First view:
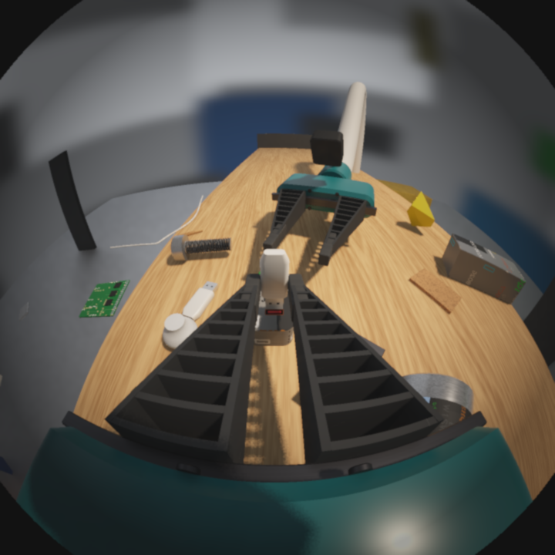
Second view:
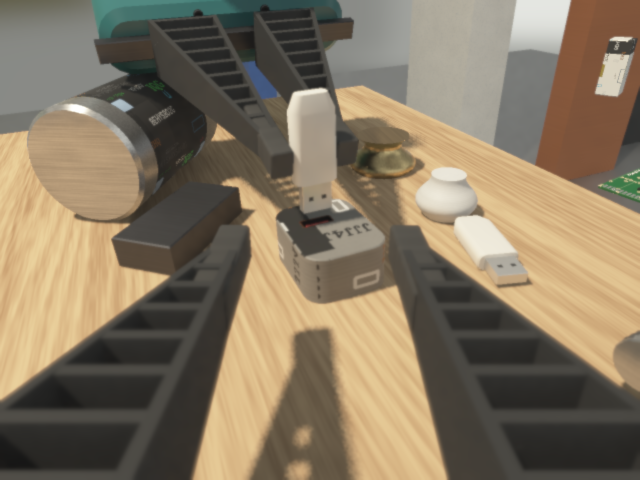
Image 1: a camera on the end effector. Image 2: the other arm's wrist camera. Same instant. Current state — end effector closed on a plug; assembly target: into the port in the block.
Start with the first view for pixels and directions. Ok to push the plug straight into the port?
Yes. It's lined up and straight, so push it straight in.
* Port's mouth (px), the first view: (274, 312)
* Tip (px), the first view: (274, 306)
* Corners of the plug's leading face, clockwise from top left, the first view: (265, 304), (282, 304), (282, 309), (265, 309)
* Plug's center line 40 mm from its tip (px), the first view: (274, 259)
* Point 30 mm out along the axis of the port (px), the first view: (274, 280)
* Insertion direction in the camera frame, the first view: [0.00, 0.76, 0.65]
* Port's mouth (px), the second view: (316, 221)
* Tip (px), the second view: (316, 208)
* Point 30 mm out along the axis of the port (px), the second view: (313, 149)
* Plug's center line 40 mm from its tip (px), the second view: (311, 106)
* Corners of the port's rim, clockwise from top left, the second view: (299, 221), (328, 215), (333, 220), (304, 227)
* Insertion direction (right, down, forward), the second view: [0.04, 0.85, 0.52]
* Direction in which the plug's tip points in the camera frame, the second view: [0.04, 0.85, 0.52]
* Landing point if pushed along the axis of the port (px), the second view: (316, 221)
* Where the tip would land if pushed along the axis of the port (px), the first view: (274, 312)
